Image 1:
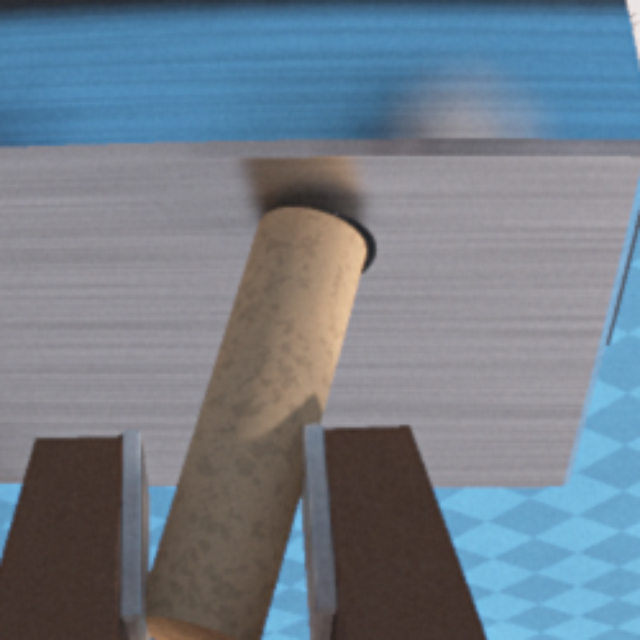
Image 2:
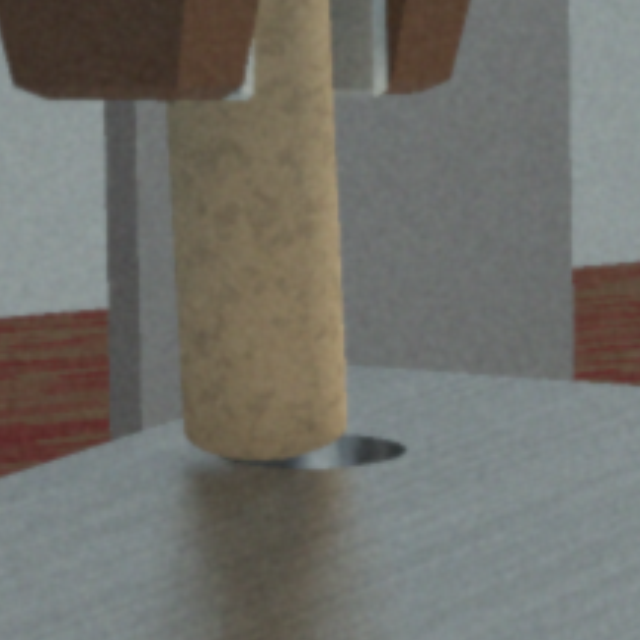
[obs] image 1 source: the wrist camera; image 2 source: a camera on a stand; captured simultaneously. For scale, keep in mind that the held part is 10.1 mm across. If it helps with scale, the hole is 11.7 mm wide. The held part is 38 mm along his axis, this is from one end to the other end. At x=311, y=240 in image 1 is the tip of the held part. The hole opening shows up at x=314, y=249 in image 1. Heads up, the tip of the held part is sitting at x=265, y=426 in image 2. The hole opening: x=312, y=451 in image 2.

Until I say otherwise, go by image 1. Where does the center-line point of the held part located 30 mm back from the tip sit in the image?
x=223, y=545
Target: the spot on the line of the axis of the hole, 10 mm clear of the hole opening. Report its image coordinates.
x=312, y=338
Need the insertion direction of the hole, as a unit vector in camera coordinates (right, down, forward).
[0.06, -0.84, 0.54]
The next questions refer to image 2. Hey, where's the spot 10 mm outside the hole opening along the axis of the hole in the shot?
x=309, y=290
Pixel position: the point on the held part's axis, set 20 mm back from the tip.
x=250, y=123
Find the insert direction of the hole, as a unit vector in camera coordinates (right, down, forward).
[0.02, 1.00, 0.09]
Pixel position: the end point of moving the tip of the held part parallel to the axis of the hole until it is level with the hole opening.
x=265, y=447
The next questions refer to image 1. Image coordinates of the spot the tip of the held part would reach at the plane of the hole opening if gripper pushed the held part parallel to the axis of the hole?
x=311, y=228
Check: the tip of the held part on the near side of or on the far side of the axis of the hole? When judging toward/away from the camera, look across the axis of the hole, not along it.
Near side
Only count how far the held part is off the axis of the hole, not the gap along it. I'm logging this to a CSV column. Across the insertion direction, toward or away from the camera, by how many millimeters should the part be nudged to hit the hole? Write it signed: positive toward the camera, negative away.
-3
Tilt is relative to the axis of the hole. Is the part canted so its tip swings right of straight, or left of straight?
Right
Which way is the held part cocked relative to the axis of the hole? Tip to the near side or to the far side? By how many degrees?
Near side, 6 degrees
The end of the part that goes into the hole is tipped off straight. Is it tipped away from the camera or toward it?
toward
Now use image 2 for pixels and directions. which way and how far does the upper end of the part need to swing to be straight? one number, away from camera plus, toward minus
+14°
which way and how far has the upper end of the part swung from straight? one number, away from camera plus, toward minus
-14°
